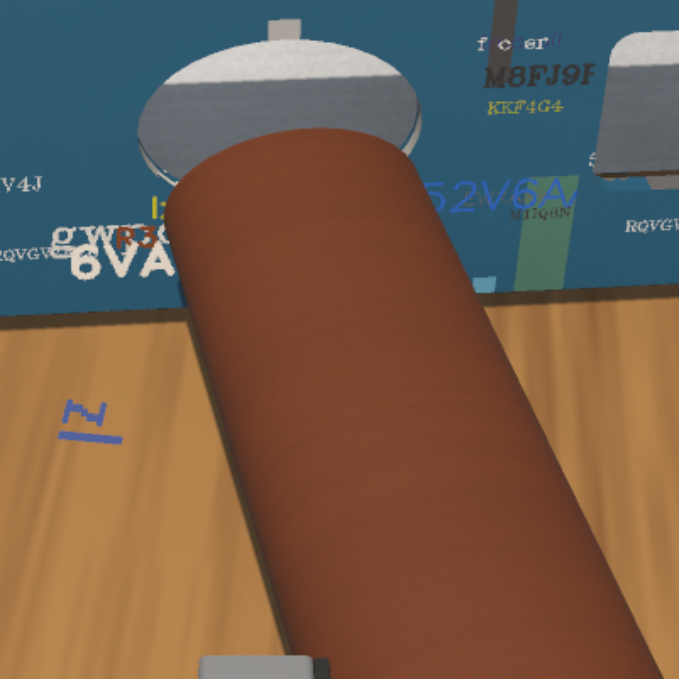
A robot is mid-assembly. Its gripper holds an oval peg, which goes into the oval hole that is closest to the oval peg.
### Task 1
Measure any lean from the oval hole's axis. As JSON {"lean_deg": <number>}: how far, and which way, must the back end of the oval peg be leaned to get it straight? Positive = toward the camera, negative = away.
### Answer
{"lean_deg": 3}
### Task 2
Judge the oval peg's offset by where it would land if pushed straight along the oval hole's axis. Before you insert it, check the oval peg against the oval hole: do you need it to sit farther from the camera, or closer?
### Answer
Closer
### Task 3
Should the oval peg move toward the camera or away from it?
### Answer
toward
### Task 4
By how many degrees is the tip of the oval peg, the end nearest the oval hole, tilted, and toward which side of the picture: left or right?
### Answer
6° to the left
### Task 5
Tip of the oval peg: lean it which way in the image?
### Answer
Right
